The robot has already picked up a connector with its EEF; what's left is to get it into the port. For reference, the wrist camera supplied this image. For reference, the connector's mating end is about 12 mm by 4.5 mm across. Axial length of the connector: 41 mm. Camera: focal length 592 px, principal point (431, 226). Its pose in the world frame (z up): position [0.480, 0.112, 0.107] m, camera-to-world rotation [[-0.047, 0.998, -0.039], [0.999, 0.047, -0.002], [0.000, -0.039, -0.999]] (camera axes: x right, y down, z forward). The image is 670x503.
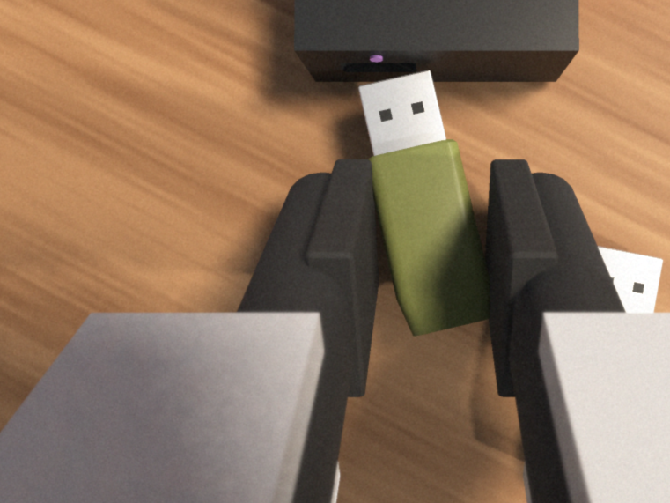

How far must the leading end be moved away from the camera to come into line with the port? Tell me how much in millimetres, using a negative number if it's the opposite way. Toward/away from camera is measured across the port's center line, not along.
0.6
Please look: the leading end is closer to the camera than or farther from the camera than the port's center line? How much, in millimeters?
closer, 0.6 mm
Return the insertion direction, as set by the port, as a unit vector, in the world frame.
[-1.00, -0.05, 0.00]
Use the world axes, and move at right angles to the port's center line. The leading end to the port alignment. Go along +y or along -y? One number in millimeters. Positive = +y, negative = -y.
-2.6
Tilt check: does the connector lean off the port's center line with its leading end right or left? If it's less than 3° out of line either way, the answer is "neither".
left
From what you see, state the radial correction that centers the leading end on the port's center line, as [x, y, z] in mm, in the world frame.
[0.1, -2.6, -0.4]
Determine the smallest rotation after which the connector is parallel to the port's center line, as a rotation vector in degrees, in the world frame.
[0, 1, -13]
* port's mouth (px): (379, 67)
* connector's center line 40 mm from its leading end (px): (450, 319)
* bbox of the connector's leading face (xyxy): [357, 69, 430, 93]
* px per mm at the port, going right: 6.1
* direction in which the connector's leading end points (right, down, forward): [-0.23, -0.97, 0.05]
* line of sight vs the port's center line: 73°
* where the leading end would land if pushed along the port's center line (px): (394, 66)
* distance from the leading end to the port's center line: 2.7 mm
